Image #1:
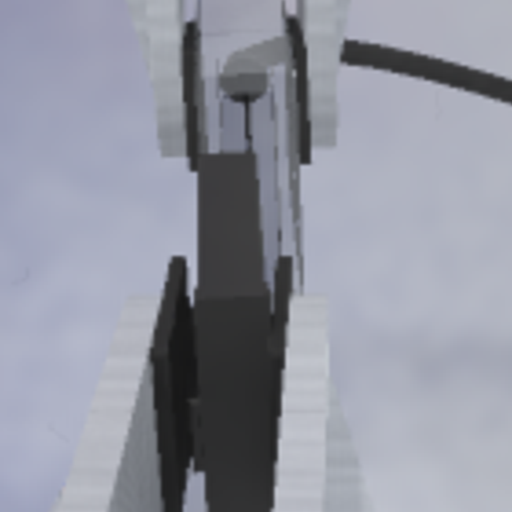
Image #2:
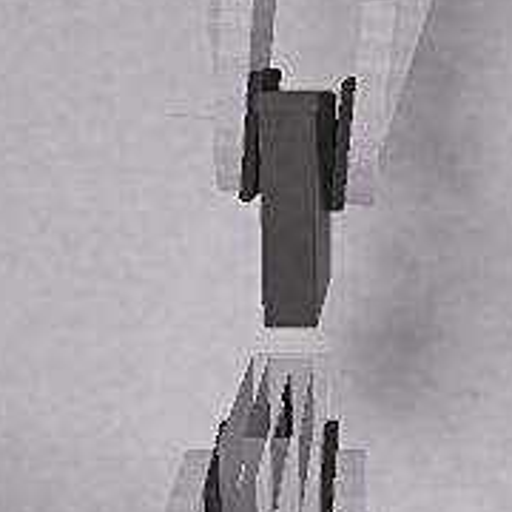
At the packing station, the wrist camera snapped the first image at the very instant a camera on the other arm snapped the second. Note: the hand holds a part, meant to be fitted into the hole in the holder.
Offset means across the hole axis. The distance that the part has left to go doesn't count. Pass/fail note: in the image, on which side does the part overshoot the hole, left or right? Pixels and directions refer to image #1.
Left
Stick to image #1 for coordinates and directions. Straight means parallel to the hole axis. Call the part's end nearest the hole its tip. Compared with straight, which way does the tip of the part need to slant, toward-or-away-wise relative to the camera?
Away from the camera
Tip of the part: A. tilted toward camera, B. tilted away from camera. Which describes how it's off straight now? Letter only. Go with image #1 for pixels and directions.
A
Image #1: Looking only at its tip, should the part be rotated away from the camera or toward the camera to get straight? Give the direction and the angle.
Away from the camera, 2°
